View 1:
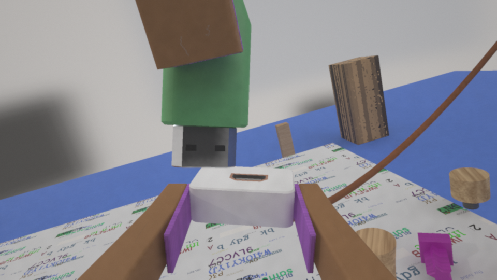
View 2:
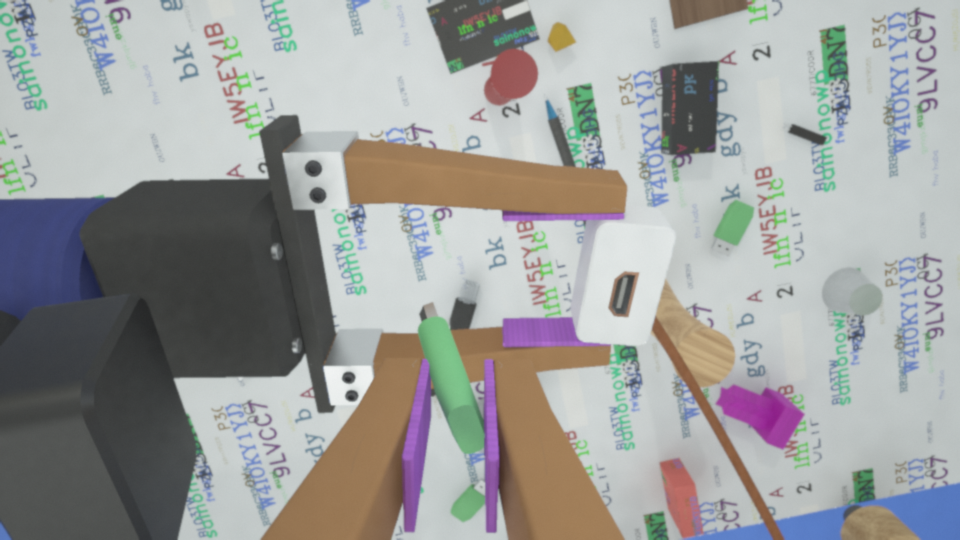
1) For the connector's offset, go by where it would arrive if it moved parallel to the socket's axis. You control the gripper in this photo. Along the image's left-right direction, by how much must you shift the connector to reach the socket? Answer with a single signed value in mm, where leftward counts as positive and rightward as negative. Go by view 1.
-13.0 mm
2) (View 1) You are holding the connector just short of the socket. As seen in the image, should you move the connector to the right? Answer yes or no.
Yes
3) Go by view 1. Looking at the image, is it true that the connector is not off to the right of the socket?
Yes
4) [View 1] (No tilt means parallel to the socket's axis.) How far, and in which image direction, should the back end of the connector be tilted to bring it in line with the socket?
3° to the left
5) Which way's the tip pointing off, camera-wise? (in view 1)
Toward the camera.
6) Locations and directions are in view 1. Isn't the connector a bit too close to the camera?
Yes
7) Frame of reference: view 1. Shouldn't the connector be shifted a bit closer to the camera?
No
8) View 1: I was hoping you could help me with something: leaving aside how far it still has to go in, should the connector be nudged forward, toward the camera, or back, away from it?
back
